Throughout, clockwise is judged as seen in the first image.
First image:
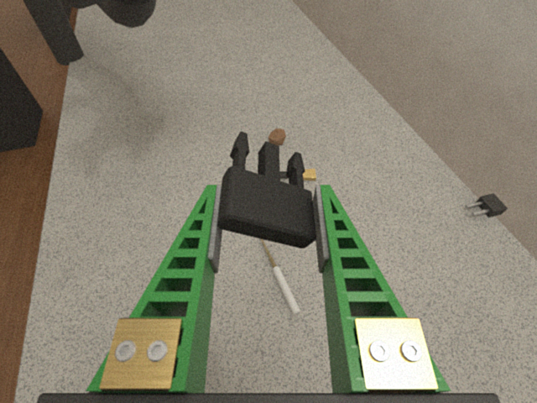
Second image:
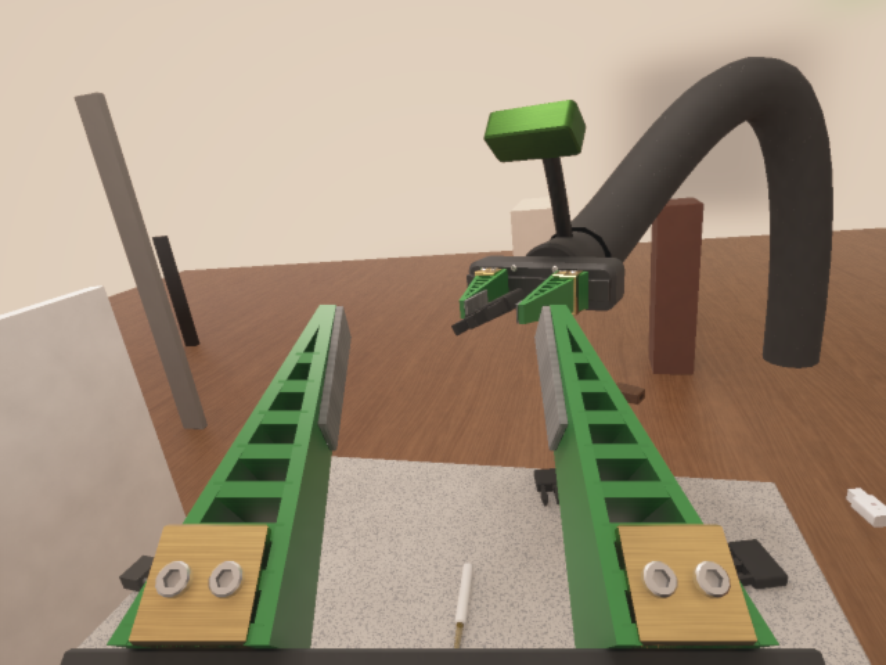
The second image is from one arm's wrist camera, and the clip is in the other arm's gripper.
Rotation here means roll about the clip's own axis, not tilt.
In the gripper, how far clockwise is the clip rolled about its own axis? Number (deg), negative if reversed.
27
